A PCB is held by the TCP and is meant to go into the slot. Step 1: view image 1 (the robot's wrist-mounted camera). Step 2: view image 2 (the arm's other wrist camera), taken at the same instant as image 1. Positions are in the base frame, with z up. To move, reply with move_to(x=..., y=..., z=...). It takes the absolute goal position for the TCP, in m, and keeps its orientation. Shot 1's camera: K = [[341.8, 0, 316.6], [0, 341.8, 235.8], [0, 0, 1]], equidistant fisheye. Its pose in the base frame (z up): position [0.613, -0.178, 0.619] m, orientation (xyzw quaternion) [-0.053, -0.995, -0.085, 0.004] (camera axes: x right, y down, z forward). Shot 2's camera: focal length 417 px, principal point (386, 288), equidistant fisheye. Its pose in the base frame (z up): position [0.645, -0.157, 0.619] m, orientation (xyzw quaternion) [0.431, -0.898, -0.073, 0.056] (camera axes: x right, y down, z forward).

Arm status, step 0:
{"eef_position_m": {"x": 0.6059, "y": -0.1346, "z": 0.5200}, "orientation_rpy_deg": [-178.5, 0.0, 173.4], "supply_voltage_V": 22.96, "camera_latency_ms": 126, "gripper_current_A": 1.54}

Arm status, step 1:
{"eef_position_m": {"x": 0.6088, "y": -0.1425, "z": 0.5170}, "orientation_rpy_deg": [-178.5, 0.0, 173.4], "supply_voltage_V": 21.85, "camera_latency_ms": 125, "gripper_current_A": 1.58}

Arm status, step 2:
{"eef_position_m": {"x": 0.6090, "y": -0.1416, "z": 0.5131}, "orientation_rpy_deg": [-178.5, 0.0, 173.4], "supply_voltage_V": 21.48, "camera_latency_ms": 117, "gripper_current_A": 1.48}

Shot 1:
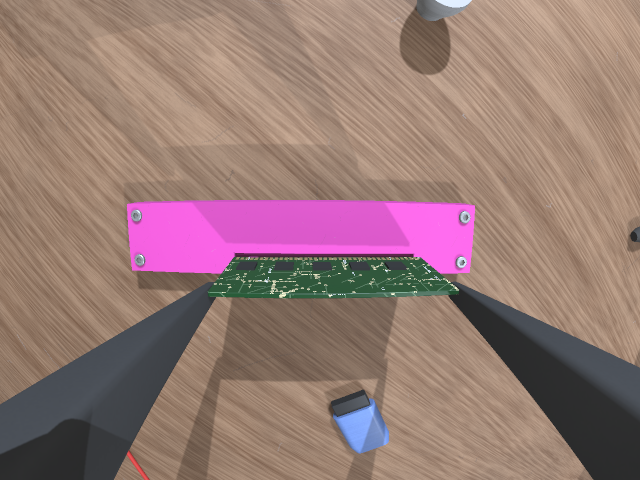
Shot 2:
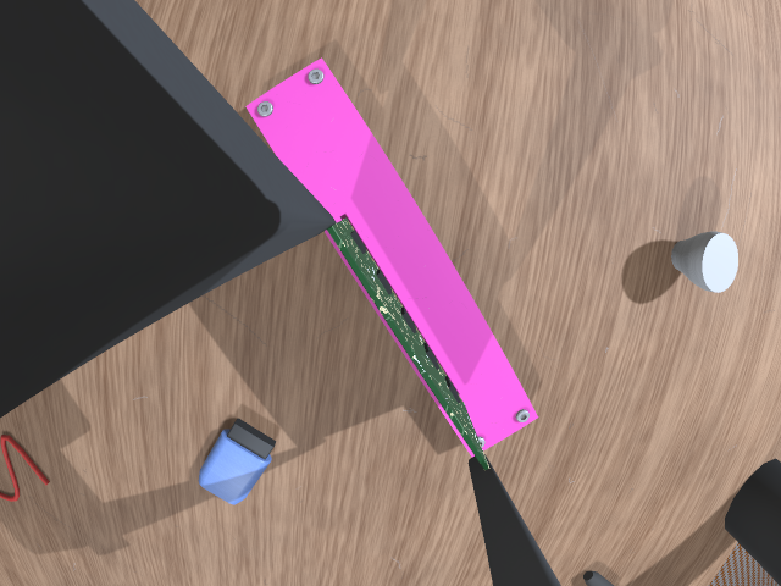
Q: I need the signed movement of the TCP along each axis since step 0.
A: {"x": 0.0031, "y": -0.0070, "z": -0.0069}
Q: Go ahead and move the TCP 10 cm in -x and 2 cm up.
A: move_to(x=0.5090, y=-0.1416, z=0.5331)
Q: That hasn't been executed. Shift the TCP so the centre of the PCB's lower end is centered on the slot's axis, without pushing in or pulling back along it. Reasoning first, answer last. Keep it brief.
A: Now at {"x": 0.6090, "y": -0.1416, "z": 0.5131}
Move by {"x": 0.0014, "y": 0.0002, "z": 0.0000}
x: 0.6090 + 0.0014 = 0.6104
y: -0.1416 + 0.0002 = -0.1414
z: 0.5131 + 0.0000 = 0.5131
Answer: move_to(x=0.6104, y=-0.1414, z=0.5131)
